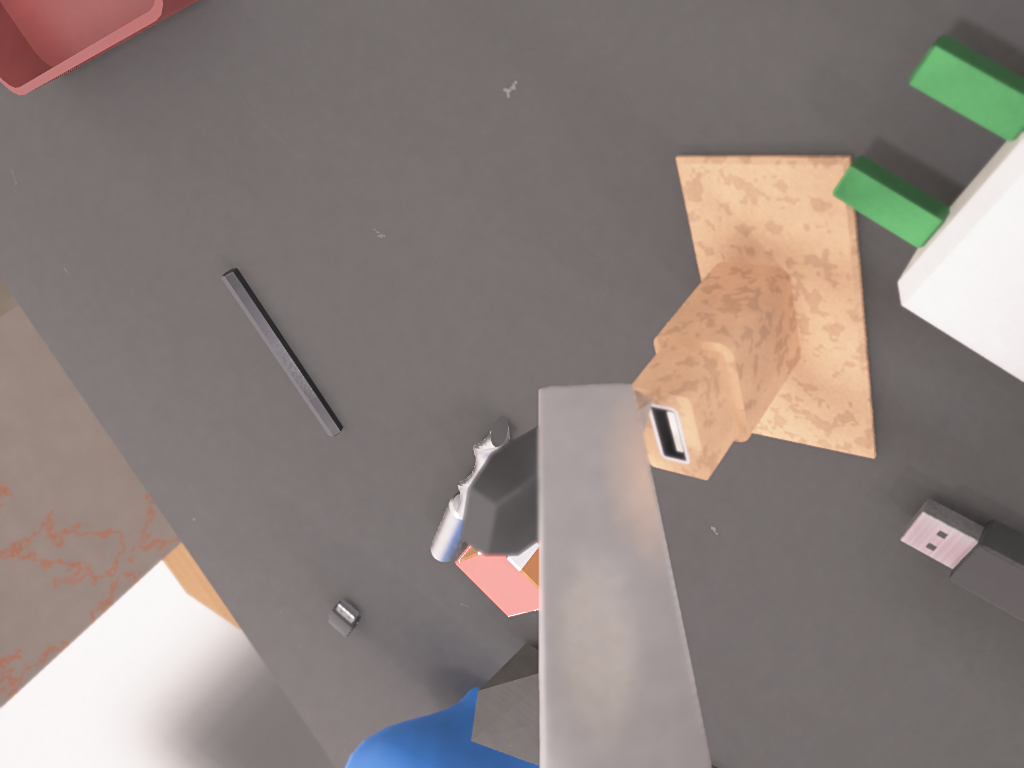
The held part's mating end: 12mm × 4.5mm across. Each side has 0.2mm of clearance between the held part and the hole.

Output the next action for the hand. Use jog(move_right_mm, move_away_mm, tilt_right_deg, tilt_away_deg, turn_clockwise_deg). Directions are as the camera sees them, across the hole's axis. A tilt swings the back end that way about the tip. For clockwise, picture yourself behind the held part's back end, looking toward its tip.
jog(6.0, 3.4, 12, 16, -18)
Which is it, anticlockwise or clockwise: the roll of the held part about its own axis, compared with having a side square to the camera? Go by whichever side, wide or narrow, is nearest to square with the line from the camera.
Anticlockwise
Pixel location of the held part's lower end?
[635, 421]
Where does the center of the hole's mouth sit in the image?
[669, 434]
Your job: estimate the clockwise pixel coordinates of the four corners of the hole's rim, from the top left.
[650, 405], [674, 410], [687, 461], [664, 455]
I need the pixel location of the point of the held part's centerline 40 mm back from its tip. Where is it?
[484, 518]
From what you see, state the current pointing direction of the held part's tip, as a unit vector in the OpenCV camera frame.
[0.64, -0.32, 0.70]
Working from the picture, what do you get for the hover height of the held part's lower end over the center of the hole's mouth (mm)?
4.8 mm
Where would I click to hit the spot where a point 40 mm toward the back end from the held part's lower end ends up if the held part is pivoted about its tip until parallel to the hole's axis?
[504, 591]
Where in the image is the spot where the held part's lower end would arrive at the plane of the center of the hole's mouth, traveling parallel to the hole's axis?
[648, 404]
